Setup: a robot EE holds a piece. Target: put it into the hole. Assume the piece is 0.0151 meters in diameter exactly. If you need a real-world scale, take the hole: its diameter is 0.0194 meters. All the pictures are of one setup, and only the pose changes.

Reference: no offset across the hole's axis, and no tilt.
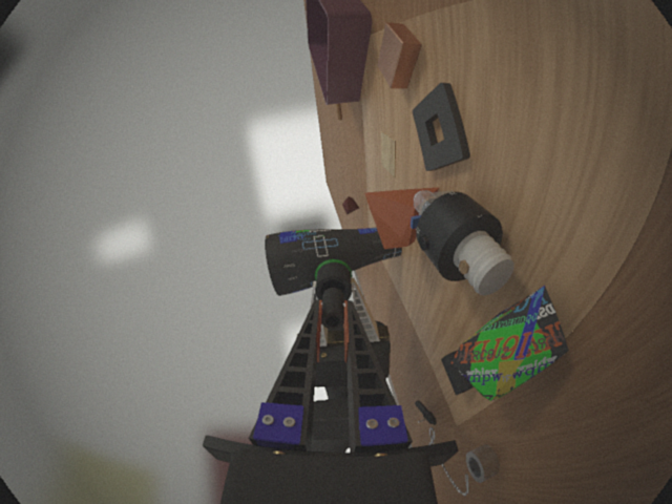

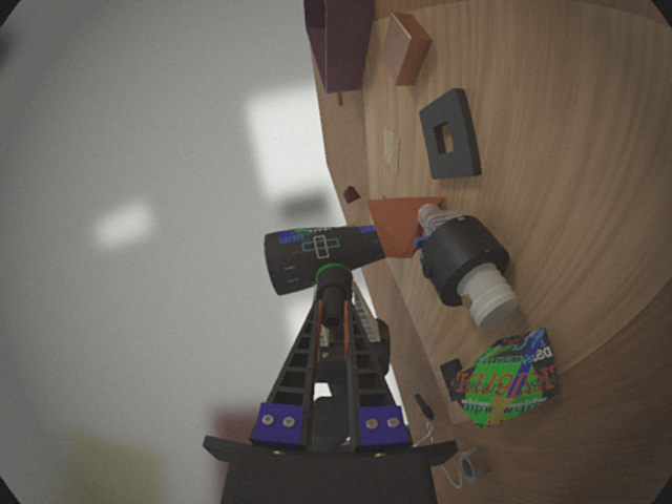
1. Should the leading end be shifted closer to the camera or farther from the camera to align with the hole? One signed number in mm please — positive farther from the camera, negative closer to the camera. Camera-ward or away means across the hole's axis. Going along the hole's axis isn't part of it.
+4
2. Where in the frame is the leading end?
x=333, y=295
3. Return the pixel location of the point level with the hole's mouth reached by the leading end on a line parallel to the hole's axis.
x=333, y=293
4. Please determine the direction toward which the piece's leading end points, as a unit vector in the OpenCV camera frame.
[-0.01, -0.48, 0.88]
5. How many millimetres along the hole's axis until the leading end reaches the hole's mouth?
2 mm

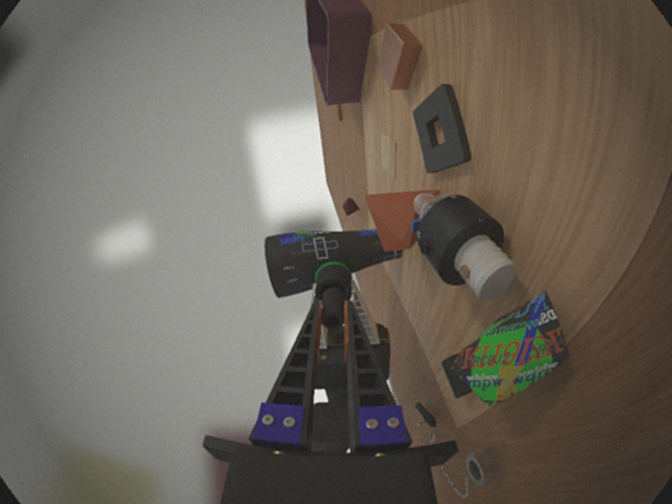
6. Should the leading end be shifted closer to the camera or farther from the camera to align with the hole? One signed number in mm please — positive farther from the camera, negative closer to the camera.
+1
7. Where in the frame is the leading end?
x=333, y=296
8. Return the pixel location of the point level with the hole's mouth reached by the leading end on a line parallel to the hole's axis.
x=333, y=293
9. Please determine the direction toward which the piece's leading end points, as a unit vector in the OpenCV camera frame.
[0.00, -0.43, 0.90]
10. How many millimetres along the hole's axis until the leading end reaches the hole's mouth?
4 mm

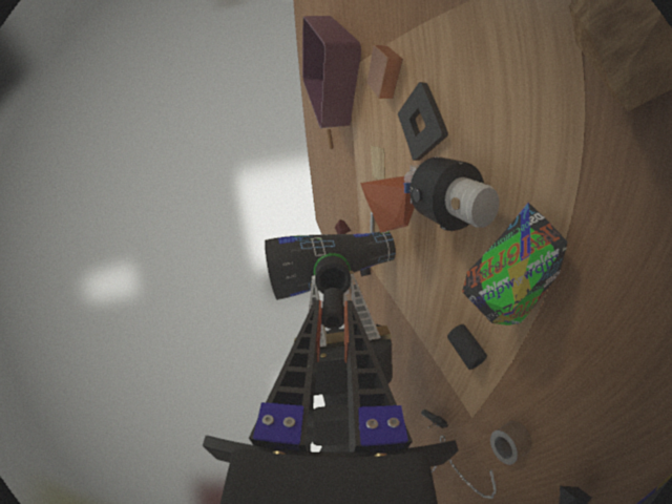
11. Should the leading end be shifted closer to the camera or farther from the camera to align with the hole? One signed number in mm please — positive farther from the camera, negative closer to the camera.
-8
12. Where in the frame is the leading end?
x=333, y=296
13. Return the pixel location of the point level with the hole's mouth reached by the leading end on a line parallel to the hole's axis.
x=332, y=290
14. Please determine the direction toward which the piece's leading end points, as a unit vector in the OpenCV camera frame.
[0.00, -0.43, 0.90]
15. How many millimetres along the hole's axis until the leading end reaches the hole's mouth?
11 mm
